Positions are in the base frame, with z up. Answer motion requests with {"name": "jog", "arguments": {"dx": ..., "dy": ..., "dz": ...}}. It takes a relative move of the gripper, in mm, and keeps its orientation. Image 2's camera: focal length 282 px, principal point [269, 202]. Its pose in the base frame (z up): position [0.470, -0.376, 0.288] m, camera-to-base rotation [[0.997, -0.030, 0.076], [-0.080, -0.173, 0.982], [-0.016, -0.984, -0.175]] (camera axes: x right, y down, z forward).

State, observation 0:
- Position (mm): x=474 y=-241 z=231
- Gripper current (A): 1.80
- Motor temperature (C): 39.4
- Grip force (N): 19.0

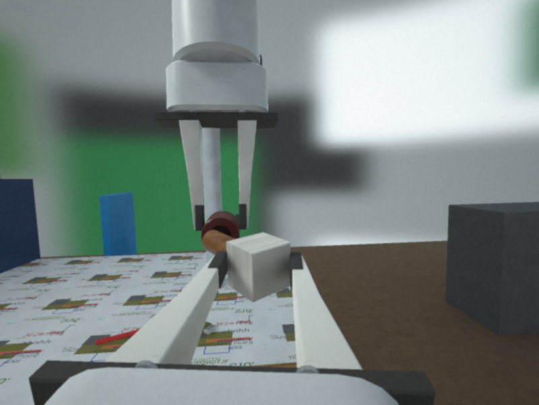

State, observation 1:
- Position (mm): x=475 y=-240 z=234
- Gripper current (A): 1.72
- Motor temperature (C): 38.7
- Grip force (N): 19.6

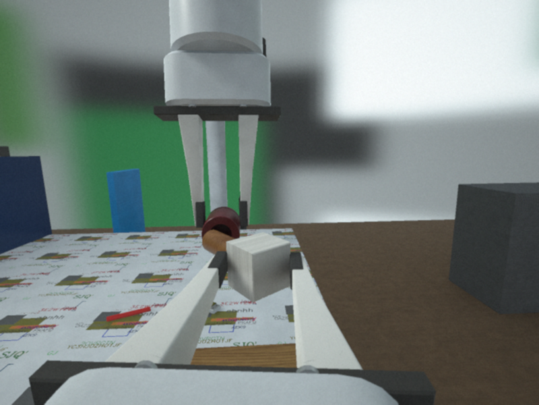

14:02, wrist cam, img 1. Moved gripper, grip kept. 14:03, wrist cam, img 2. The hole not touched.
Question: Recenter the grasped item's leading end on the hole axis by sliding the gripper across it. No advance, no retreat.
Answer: {"name": "jog", "arguments": {"dx": 4, "dy": 0, "dz": 0}}
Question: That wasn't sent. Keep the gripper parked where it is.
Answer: {"name": "jog", "arguments": {"dx": 0, "dy": 0, "dz": 0}}
